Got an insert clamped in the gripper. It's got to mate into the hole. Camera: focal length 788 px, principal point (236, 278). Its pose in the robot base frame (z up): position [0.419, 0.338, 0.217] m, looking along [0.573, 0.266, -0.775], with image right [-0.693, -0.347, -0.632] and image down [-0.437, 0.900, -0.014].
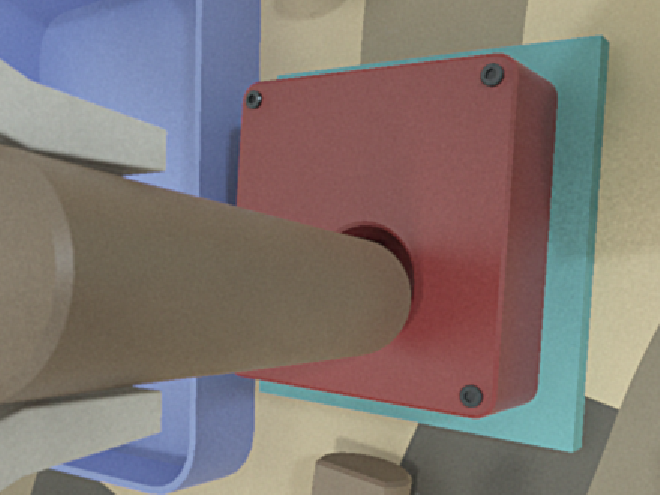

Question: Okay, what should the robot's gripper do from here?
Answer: Tilt the insert's back end 11° away from the camera, pivoting on its leading end. Roll it 3° clockwise, as seen from its back end. Shift the insert 4.2 mm up in the image and 6.4 mm away from the camera. Then push it straight in.
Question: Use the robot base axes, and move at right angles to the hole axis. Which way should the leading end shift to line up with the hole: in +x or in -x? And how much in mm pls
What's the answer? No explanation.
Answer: +x, 7.6 mm
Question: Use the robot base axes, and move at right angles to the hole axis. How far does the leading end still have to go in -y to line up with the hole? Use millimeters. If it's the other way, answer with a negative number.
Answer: 1.0
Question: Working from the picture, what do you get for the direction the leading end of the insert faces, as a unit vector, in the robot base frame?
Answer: [0.16, 0.11, -0.98]
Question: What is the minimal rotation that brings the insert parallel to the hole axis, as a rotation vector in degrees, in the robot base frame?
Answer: [-6, 9, 0]
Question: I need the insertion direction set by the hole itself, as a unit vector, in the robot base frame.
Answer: [0.00, 0.00, -1.00]
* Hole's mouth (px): (361, 280)
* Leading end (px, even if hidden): (355, 297)
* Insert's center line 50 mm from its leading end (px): (264, 291)
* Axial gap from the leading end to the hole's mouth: 14.0 mm
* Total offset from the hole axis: 7.7 mm
